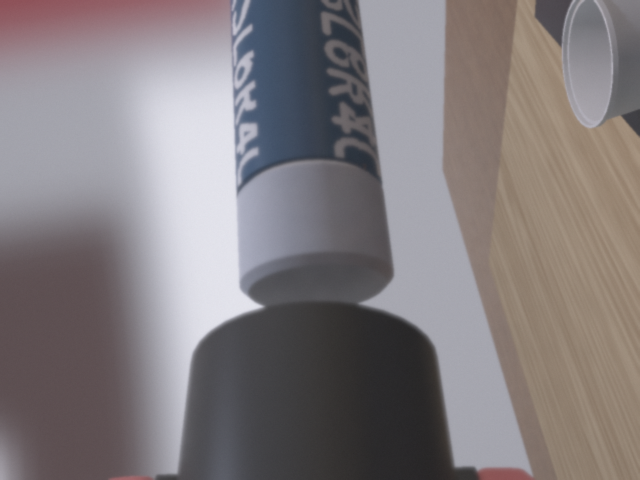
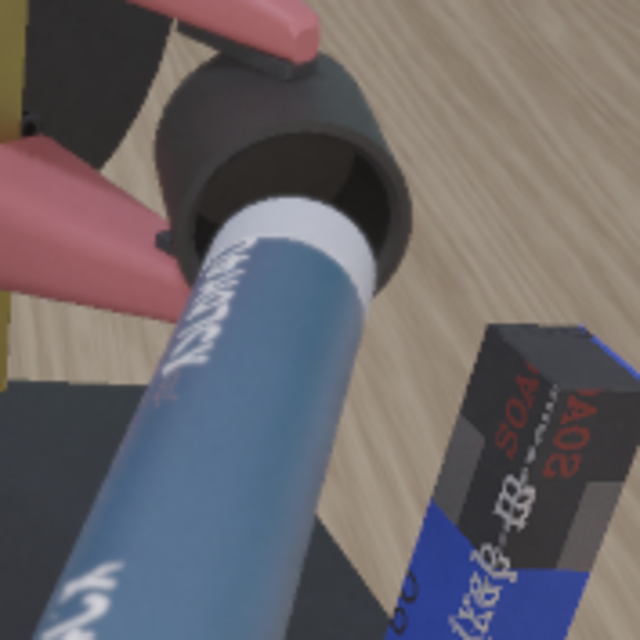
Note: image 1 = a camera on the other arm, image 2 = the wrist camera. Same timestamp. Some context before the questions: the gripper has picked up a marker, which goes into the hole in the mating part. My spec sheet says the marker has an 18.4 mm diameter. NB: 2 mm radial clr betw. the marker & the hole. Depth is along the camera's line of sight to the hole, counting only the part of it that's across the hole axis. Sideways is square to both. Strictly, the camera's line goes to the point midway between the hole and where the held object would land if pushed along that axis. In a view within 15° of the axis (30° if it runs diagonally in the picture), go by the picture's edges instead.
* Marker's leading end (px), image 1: (317, 289)
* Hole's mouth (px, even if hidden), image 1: (314, 371)
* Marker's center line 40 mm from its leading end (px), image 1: (296, 24)
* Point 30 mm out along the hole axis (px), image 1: (311, 180)
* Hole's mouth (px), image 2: (293, 230)
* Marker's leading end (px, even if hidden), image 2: (290, 273)
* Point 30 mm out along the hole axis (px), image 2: (337, 356)
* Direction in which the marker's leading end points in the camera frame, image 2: [0.31, -0.48, 0.82]
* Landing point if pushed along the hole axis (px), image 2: (277, 234)
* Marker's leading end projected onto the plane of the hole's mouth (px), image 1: (319, 363)
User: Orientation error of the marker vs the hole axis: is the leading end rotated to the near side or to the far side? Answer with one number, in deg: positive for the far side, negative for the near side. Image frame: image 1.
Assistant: 17
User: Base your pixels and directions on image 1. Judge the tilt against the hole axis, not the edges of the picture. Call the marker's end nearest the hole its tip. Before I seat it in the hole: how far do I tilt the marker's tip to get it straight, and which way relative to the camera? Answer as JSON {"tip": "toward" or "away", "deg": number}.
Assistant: {"tip": "toward", "deg": 17}
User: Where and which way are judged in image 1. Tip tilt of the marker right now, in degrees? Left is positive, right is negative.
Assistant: -3°
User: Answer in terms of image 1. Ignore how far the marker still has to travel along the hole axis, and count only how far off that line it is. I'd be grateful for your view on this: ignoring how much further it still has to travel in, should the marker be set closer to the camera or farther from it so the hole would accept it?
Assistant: farther
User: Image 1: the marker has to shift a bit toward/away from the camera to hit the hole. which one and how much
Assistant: away, 1.7 mm
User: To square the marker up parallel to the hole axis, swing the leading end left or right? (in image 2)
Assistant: Left
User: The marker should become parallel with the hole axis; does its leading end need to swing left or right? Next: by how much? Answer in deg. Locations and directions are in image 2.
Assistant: Left, 14°
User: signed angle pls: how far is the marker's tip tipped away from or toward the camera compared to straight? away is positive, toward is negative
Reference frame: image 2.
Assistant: +10°
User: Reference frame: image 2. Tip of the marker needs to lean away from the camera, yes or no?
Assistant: No
